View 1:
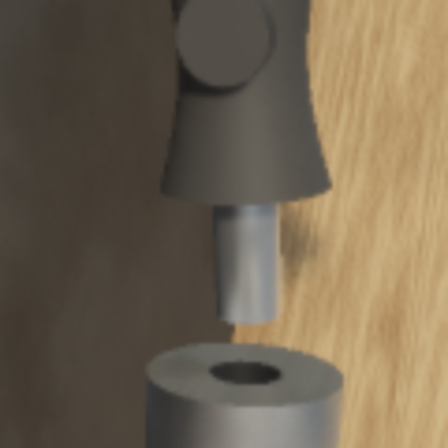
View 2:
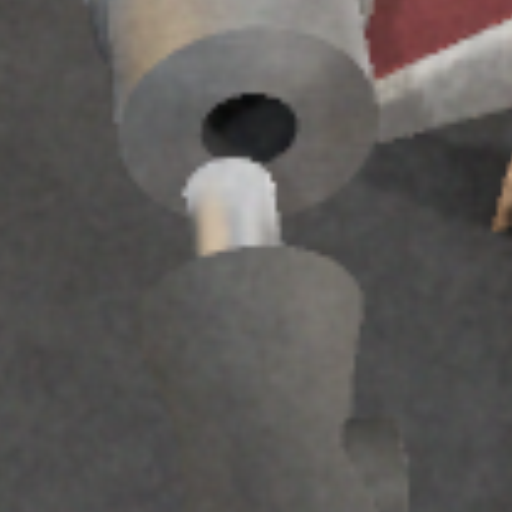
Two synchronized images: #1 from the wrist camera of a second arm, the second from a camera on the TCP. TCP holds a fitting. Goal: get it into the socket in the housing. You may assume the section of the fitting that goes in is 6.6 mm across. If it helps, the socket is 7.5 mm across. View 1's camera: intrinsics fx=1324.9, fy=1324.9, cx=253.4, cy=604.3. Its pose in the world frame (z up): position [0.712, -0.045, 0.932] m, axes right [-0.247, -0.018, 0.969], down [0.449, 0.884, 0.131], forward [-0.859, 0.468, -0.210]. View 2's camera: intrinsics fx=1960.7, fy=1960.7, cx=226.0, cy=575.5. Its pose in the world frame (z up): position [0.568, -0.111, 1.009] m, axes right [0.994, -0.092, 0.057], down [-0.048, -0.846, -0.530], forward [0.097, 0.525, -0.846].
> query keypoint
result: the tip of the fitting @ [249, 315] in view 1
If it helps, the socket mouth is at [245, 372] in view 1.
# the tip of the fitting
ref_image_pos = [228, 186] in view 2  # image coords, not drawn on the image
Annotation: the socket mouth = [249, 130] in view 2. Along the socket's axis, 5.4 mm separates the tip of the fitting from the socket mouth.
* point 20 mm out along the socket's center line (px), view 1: [256, 169]
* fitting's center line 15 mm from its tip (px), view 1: [245, 161]
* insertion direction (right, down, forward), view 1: [-0.05, 0.88, 0.47]
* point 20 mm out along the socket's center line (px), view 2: [277, 327]
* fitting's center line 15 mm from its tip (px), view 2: [252, 346]
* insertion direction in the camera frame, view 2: [-0.09, -0.83, 0.55]
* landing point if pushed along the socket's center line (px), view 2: [221, 136]
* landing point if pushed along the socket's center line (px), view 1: [246, 366]
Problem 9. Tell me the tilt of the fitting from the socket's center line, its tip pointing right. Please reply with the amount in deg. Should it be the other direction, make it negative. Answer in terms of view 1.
+4
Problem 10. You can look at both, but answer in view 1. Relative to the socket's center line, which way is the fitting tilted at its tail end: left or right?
left
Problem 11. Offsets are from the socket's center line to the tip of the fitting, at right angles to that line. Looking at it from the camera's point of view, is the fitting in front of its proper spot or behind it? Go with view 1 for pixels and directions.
behind
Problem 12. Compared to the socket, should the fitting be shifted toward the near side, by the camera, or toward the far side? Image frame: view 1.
Toward the near side, 2 mm.
